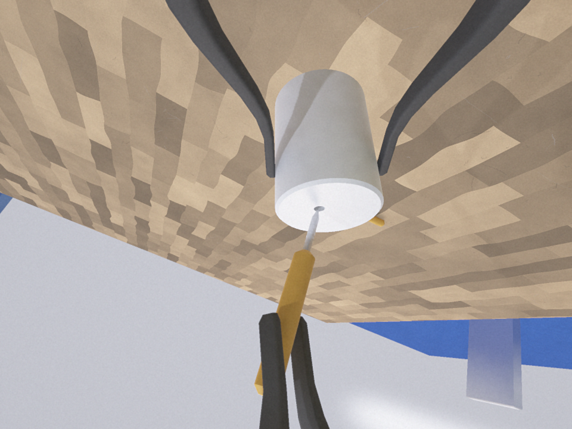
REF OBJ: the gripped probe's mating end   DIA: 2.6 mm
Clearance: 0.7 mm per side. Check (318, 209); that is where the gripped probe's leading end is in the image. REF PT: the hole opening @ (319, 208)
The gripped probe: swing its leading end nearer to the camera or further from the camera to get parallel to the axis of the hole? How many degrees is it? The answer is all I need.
Nearer, 7°
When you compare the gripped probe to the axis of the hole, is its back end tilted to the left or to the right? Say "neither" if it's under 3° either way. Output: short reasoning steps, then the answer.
Leading end at (318, 209)
30 mm back along its center line: (295, 287)
If it were straight, that would be at (324, 293)
The difference has a component of 27.5 px to the left
At about 3.25 px/mm, that's 27.5 / 3.25 = 8.5 mm
Its back end leans asin(8.5 / 30) = 16° that way, so its leading end points to the right
=> Left
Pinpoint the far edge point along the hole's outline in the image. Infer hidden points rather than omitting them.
(319, 211)
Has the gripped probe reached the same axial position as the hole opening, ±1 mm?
Yes
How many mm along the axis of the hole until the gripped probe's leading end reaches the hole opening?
0.7 mm
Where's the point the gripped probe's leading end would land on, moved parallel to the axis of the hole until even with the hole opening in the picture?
(317, 207)
